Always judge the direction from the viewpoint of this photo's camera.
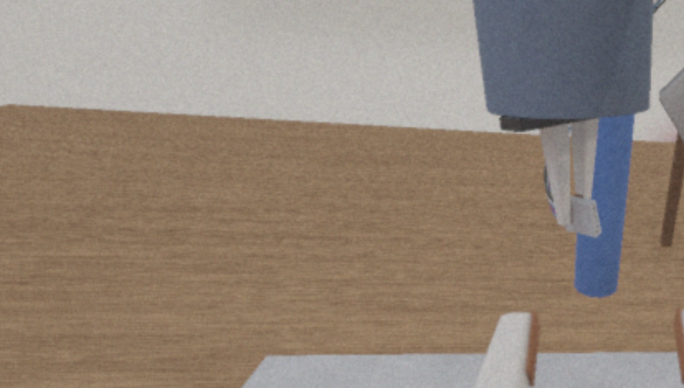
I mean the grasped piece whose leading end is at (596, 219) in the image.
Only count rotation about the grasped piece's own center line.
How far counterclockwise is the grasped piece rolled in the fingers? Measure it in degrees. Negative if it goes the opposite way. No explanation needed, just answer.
14
